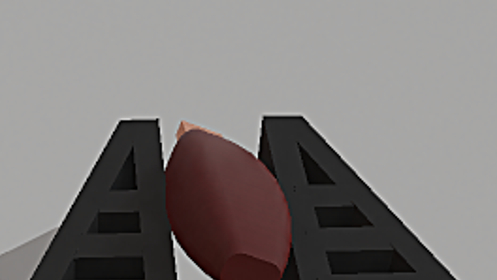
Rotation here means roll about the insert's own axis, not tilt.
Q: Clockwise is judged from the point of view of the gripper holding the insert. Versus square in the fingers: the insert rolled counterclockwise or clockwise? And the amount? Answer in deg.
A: Clockwise, 22.3°
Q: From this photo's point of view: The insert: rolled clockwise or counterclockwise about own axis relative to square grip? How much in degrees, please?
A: Clockwise, 22.3°
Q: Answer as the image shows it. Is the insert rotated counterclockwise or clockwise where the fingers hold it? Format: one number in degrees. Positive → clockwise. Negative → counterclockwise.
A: 22.3
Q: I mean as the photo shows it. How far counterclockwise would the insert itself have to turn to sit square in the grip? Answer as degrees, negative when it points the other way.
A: 22.3
